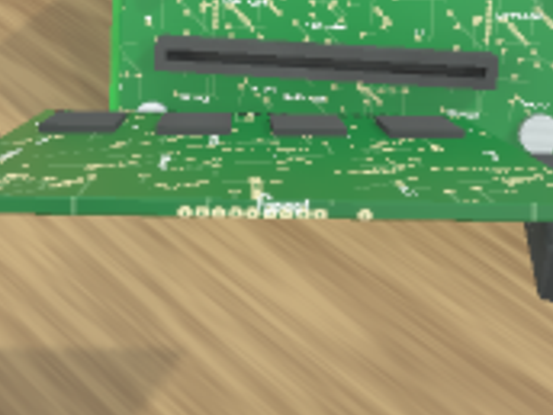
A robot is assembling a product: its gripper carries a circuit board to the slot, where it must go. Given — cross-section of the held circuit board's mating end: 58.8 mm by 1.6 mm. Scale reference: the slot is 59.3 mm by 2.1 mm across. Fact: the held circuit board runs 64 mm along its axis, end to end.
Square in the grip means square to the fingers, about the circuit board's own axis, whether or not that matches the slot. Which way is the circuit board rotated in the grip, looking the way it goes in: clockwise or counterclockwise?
counterclockwise
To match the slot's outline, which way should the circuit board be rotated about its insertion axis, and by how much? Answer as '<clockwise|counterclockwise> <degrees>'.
clockwise 2
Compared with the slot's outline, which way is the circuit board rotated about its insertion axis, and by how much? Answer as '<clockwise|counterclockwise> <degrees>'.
counterclockwise 2
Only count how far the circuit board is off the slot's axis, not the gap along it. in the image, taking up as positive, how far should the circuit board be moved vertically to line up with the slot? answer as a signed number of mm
+2 mm
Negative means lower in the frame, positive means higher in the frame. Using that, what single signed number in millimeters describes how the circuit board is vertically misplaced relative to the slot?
-2 mm
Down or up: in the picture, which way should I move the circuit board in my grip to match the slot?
up
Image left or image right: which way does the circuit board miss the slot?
Image left
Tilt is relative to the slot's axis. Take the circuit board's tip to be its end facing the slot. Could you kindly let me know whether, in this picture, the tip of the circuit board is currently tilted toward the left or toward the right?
The tip is tilted toward the left.
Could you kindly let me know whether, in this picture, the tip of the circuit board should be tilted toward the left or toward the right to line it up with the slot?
The tip should be tilted toward the right.
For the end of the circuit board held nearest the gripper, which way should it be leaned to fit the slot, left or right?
left
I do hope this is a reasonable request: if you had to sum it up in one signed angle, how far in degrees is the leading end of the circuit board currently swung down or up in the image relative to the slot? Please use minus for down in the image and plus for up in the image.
-3°
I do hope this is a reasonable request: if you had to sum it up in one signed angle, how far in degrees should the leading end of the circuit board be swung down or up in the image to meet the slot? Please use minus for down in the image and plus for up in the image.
+3°
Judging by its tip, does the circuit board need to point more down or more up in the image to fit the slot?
up
